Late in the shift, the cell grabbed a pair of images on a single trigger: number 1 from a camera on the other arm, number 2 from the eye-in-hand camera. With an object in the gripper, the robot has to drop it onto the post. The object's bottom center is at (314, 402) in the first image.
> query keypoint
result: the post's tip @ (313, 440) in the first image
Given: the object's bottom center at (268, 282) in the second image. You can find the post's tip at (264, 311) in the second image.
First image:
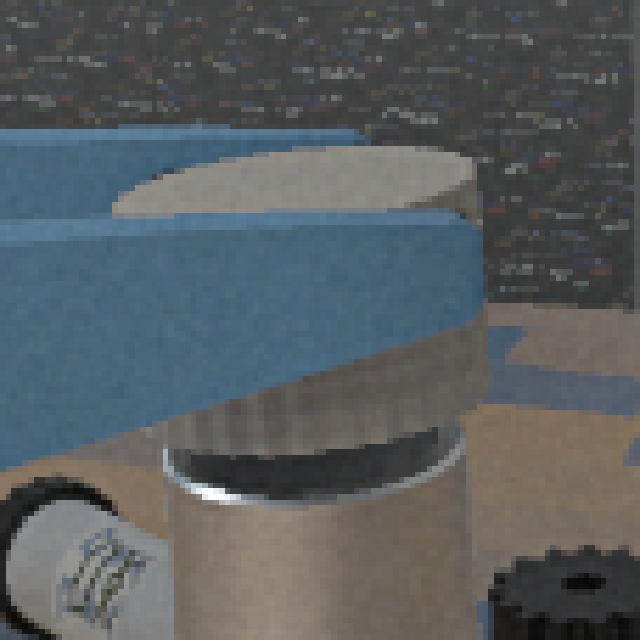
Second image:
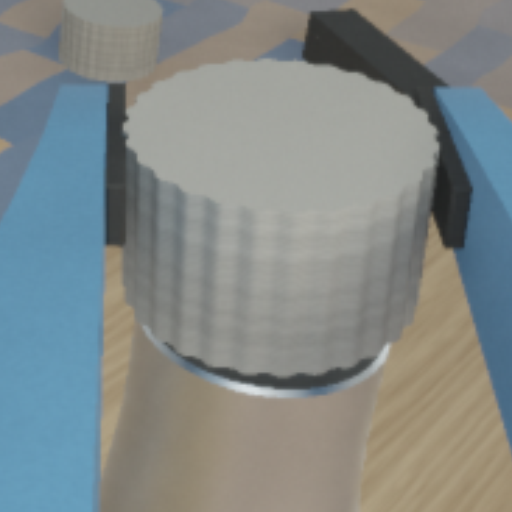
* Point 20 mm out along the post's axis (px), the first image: (300, 258)
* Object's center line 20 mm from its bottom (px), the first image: (296, 213)
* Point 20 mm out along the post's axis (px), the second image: (288, 179)
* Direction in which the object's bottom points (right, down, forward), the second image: [-0.01, 0.87, 0.50]
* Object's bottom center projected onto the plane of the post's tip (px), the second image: (263, 309)
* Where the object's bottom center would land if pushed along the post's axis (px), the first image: (317, 440)

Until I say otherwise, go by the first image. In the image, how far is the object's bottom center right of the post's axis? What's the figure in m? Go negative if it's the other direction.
0.000

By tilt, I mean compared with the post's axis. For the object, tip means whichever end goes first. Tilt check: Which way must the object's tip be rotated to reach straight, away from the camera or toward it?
The tip must be rotated 5° away from the camera.

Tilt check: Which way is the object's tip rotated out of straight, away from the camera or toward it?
The tip is rotated 5° toward the camera.
